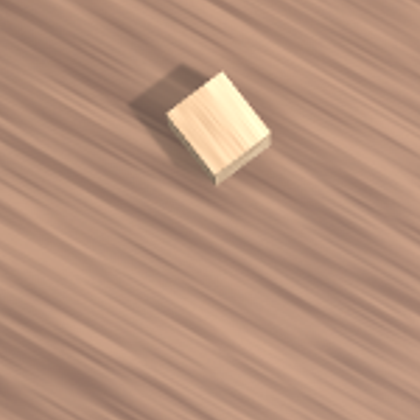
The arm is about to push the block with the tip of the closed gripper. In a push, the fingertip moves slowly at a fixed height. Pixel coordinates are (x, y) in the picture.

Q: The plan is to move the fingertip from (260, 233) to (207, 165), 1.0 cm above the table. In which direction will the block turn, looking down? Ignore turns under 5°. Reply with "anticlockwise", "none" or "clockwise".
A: clockwise
